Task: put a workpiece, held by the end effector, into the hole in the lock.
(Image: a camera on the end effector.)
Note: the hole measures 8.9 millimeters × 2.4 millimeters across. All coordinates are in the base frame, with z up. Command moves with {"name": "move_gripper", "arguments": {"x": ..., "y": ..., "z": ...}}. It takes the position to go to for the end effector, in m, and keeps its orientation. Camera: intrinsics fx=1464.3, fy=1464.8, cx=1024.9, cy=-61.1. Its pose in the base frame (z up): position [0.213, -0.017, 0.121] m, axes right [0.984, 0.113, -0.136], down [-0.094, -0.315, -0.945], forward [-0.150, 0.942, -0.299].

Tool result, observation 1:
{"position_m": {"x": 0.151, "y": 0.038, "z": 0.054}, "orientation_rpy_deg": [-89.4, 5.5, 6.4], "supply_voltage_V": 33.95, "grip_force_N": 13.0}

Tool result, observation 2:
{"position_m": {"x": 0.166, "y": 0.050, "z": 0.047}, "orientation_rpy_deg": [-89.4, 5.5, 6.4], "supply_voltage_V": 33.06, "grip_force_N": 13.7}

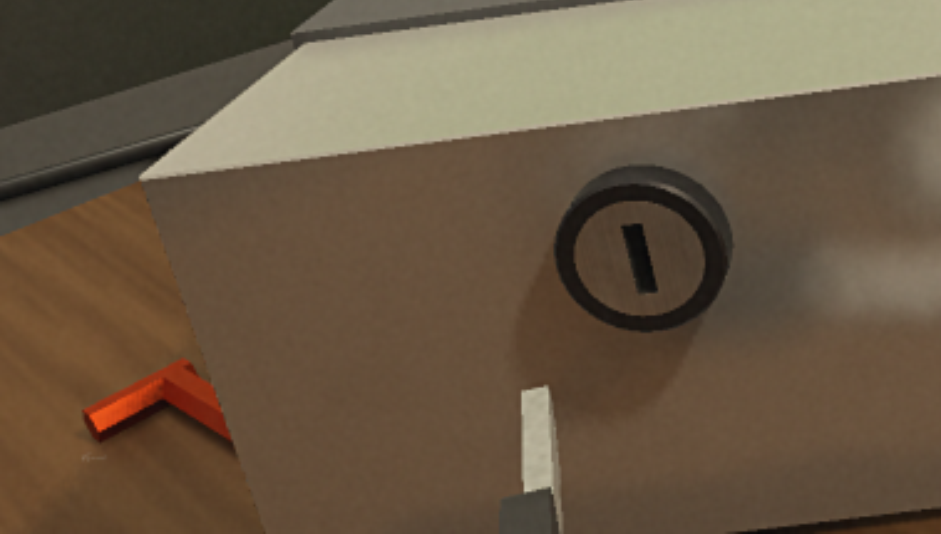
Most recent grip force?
13.7 N
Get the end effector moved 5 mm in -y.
{"name": "move_gripper", "arguments": {"x": 0.166, "y": 0.045, "z": 0.047}}
